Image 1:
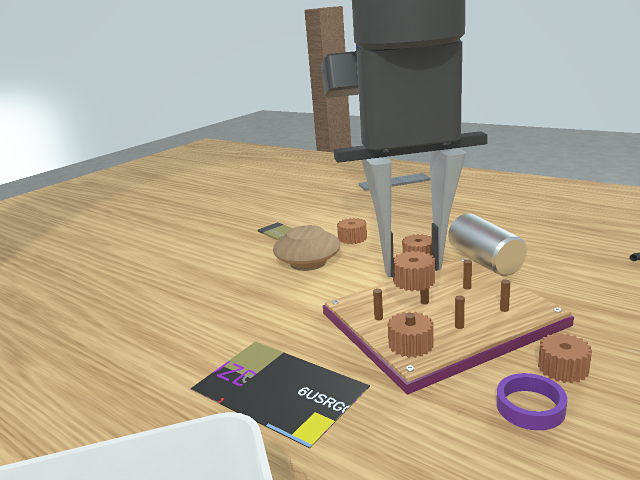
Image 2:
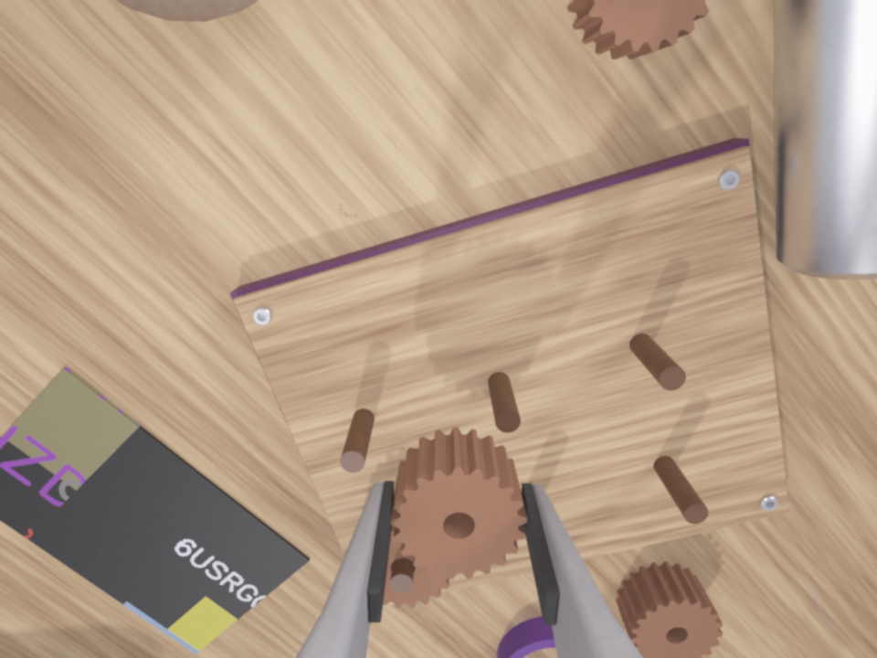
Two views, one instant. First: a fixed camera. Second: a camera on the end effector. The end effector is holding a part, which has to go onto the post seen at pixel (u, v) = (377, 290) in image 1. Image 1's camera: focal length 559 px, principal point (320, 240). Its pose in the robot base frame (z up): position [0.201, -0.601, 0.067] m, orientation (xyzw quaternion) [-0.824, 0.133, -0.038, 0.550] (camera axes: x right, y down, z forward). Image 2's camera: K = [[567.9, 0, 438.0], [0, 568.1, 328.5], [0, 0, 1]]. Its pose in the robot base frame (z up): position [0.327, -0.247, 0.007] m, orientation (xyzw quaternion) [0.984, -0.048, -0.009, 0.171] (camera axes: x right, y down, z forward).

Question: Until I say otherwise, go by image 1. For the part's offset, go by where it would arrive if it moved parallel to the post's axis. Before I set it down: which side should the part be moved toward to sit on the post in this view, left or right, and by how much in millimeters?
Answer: Left, 22.5 millimeters

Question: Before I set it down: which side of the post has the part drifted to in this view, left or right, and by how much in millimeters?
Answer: Right, 22.5 millimeters

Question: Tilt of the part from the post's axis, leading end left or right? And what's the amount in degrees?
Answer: 0.0 degrees

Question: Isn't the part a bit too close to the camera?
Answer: No
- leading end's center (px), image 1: (413, 281)
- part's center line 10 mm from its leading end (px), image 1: (413, 266)
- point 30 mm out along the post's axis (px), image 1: (375, 246)
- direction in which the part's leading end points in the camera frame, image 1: [0.08, 0.92, 0.39]
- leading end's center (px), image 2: (456, 480)
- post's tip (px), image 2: (352, 462)
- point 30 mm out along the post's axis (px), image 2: (326, 561)
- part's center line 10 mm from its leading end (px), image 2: (458, 510)
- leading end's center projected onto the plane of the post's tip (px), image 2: (456, 470)
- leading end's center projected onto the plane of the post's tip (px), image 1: (414, 286)
